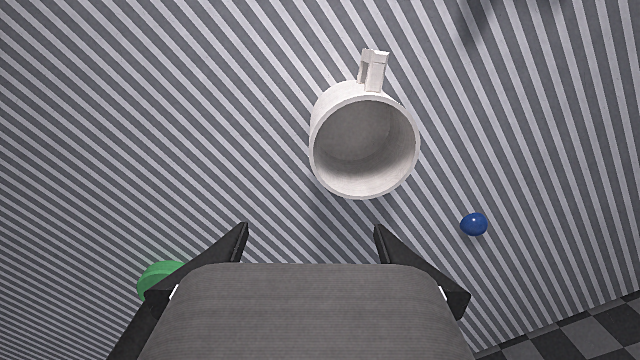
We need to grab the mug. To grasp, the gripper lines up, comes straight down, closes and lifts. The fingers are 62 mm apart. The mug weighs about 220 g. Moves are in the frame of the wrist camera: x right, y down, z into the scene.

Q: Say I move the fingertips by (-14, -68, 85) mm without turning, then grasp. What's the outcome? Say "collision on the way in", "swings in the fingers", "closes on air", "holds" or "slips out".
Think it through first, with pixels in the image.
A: Open fingertips: (258, 125) and (335, 127)
Their height above the table: 58 mm
Way in: clear.
The fingers overlap it by 21 mm from their tips.
Width at the pads: 5 mm
Once gripped, the pads press on it about 5° from head-on.
Weight: about 220 g
Center of mass: (357, 127), 40 mm horizontally from the middle of where it's gripped
The pads can hold that.
Answer: holds
